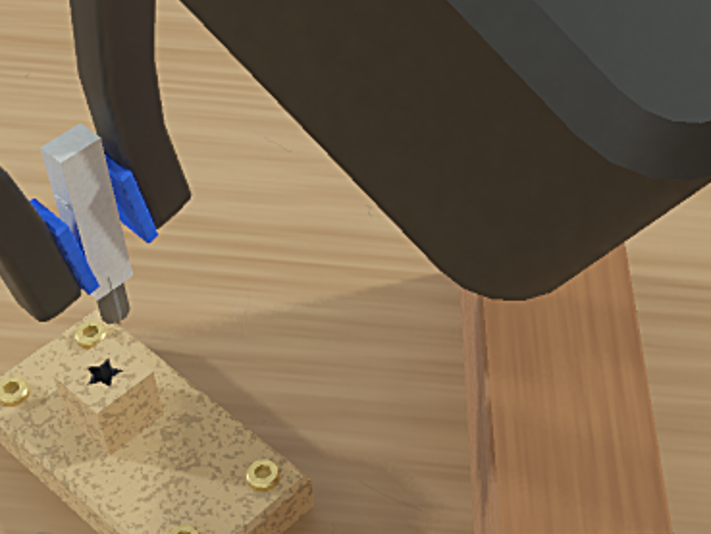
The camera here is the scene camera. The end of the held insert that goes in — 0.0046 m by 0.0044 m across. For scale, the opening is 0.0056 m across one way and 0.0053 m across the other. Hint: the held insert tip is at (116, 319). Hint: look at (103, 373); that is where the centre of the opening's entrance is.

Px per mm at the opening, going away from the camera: 4.6
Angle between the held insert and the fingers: 11 degrees
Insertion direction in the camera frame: [0.00, 0.64, 0.77]
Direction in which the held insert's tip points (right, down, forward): [0.00, 0.64, 0.77]
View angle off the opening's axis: 40 degrees
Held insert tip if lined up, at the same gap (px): (81, 298)
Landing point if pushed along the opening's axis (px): (135, 394)
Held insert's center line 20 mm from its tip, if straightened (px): (92, 227)

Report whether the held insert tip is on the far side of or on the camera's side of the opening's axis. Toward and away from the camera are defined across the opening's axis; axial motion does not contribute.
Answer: Camera's side

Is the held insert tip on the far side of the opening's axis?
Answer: No

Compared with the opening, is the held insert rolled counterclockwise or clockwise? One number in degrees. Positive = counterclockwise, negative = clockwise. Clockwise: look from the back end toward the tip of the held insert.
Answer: 0

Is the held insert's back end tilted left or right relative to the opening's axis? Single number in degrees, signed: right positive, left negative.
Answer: 0
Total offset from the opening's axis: 7 mm
